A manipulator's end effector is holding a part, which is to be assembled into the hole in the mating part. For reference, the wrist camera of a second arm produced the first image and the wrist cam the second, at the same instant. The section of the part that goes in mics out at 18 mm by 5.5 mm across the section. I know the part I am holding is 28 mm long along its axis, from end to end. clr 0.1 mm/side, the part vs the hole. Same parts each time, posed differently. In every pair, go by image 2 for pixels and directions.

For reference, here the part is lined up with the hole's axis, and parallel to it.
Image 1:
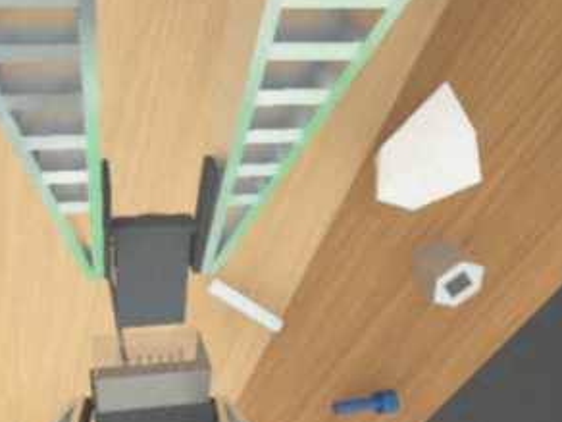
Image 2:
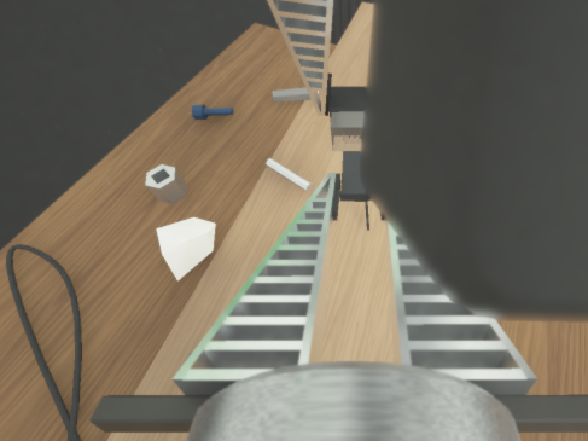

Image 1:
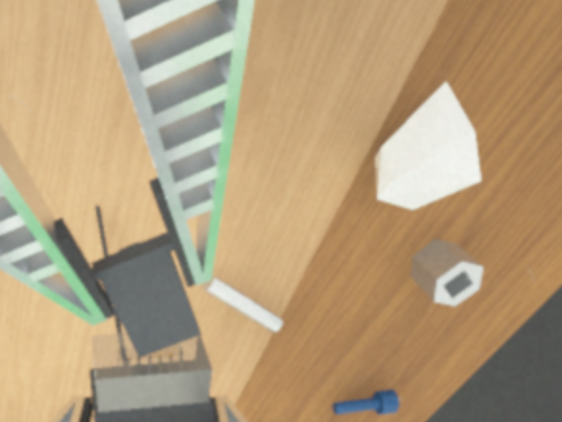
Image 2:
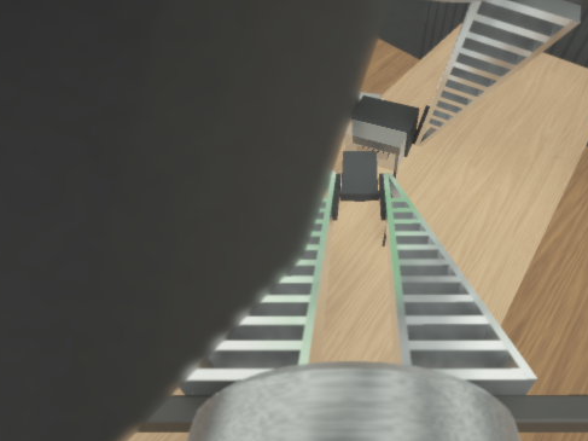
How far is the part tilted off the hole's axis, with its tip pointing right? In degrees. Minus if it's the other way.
-20.2
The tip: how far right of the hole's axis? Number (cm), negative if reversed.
-0.5
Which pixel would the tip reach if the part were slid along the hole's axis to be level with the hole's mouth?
(363, 147)

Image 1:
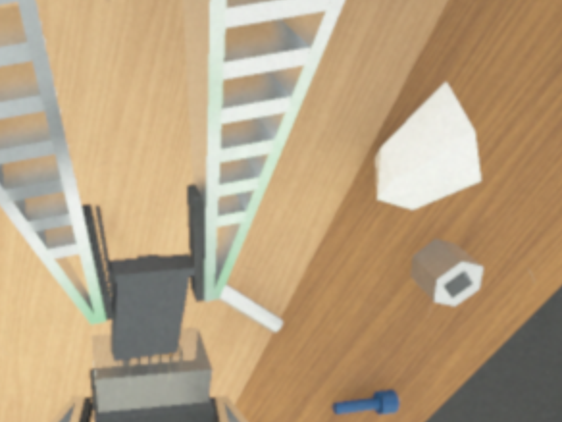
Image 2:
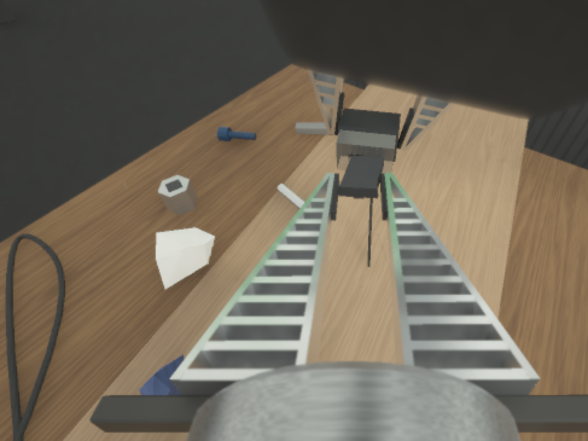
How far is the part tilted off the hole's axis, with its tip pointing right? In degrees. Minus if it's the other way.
4.0
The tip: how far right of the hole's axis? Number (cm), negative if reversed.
0.2
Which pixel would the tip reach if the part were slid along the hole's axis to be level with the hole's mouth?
(368, 157)

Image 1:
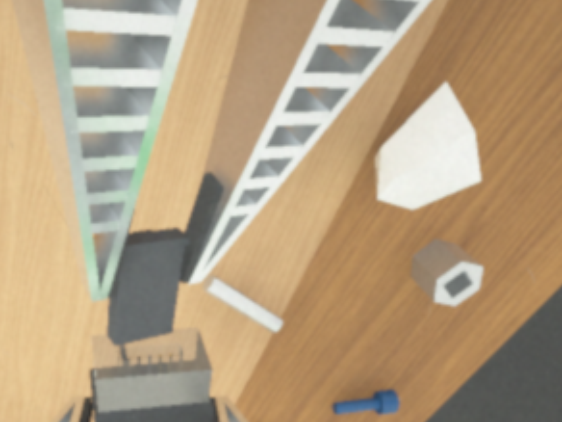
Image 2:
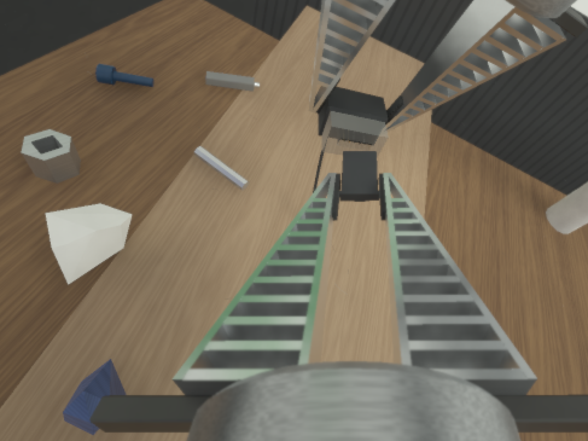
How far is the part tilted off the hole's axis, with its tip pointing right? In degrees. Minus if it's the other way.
5.9
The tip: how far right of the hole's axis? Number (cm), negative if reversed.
0.2
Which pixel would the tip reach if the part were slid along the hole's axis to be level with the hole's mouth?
(358, 146)

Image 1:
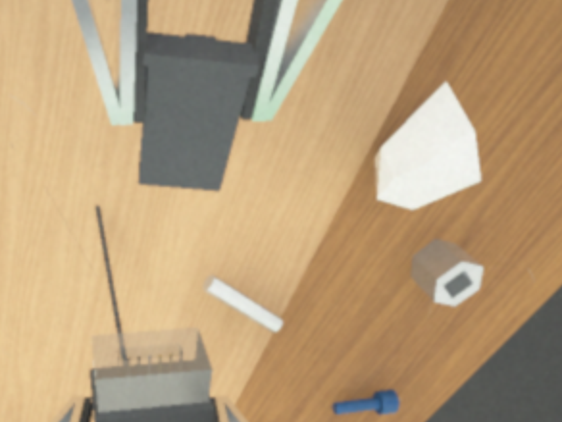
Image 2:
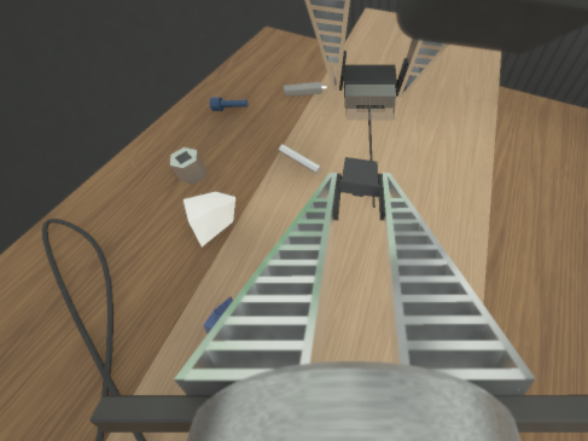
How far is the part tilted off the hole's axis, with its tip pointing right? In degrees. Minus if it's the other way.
1.1
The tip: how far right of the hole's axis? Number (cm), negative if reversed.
-0.6
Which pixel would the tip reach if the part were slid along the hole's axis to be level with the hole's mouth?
(361, 108)

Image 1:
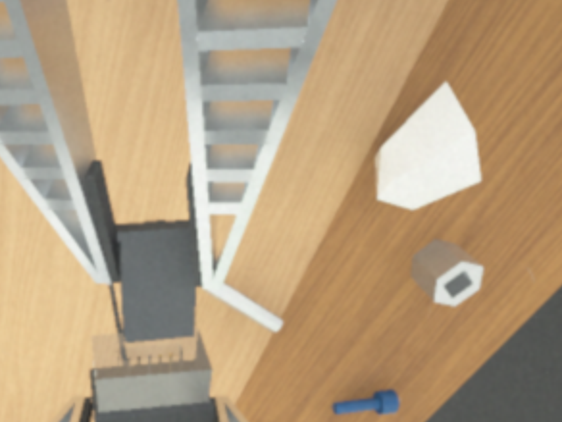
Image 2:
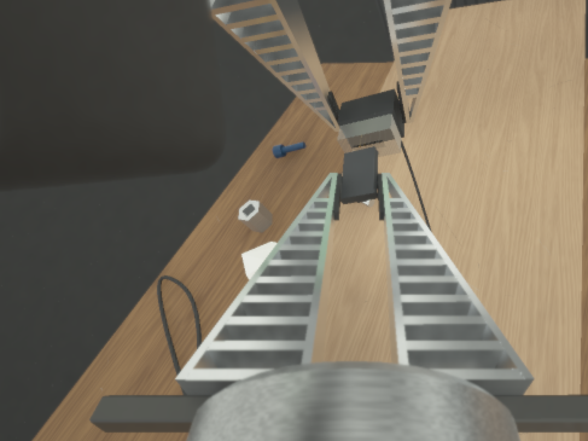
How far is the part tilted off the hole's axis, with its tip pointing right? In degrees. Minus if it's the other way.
-3.7
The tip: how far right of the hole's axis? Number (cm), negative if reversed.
-0.4
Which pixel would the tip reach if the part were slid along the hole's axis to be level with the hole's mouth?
(363, 138)
